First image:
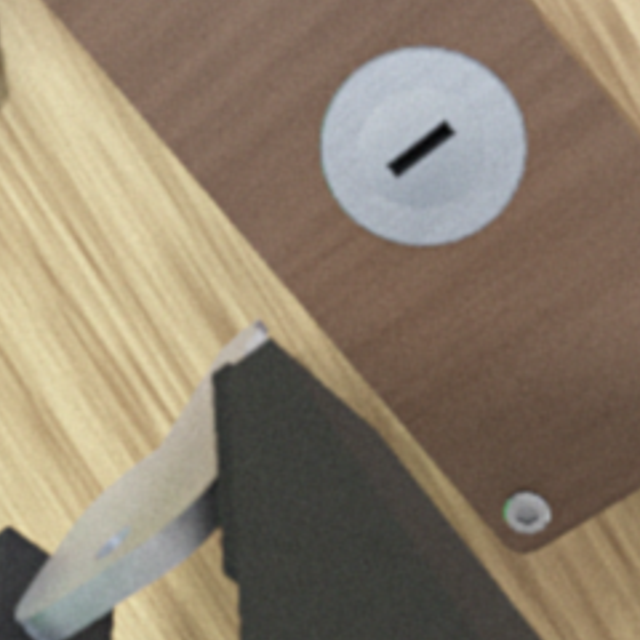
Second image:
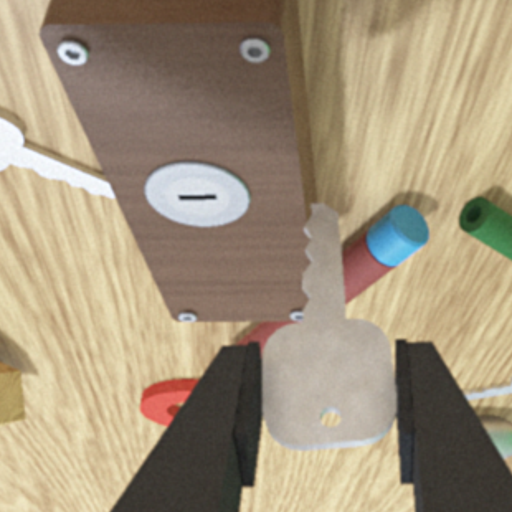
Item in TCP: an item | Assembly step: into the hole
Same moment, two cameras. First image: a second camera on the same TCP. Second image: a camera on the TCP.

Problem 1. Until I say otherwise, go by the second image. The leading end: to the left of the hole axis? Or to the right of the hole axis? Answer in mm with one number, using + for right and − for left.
+27.3

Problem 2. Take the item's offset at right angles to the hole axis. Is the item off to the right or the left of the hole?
It's off to the right.

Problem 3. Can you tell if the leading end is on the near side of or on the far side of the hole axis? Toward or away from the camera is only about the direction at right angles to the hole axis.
Near side

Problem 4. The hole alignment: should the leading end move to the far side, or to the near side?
Far side

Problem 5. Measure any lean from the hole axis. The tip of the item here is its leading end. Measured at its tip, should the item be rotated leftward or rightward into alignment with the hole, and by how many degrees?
Rightward, 4.1°

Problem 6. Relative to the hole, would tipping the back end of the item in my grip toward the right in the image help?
No

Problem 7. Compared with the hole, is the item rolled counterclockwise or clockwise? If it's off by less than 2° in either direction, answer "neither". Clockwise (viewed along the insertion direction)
neither
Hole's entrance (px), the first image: (420, 149)
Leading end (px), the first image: (256, 330)
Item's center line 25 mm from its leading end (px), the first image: (202, 423)
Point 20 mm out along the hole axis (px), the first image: (412, 189)
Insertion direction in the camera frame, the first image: [0.24, -0.24, 0.94]
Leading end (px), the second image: (317, 206)
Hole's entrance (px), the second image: (197, 197)
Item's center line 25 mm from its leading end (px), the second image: (323, 303)
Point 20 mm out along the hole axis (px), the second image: (187, 270)
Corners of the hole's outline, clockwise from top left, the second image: (177, 194), (216, 194), (217, 199), (179, 200)
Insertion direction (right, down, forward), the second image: [-0.01, -0.84, 0.55]
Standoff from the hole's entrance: 6.4 mm
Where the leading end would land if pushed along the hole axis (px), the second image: (318, 184)
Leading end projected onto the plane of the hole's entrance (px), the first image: (264, 312)
